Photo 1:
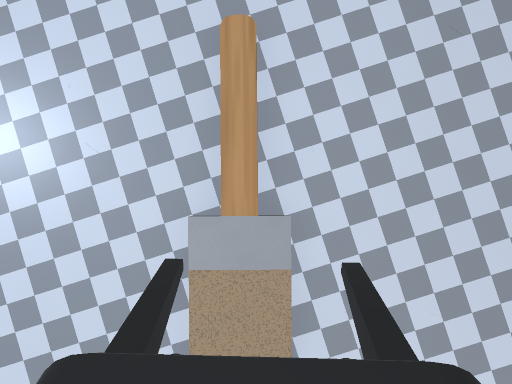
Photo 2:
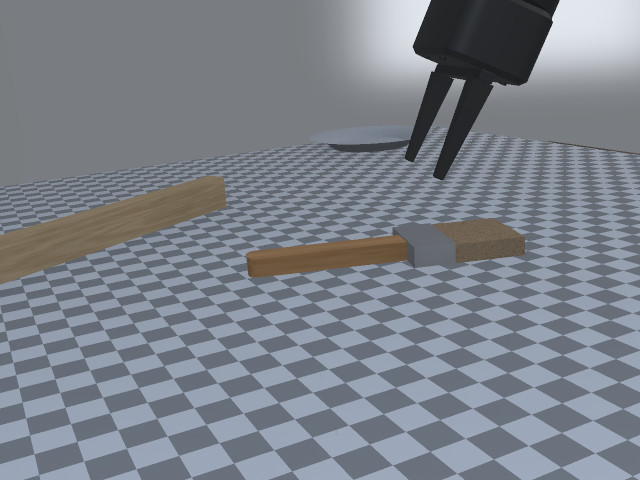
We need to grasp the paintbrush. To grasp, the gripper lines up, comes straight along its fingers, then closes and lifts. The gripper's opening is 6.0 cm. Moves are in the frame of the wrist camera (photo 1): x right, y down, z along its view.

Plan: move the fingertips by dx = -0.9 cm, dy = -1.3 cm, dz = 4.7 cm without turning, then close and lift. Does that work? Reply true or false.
true

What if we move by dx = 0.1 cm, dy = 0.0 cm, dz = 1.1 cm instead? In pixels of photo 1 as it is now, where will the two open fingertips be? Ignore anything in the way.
(191, 258) and (338, 261)

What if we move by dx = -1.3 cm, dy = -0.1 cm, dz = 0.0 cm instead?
(148, 260) and (306, 264)

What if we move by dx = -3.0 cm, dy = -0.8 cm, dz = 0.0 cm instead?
(104, 241) and (261, 244)

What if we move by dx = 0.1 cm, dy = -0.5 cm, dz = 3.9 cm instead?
(201, 238) and (326, 241)

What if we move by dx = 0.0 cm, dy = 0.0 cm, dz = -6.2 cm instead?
(129, 316) and (405, 322)

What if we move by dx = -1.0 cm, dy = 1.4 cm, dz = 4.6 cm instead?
(179, 274) and (300, 277)
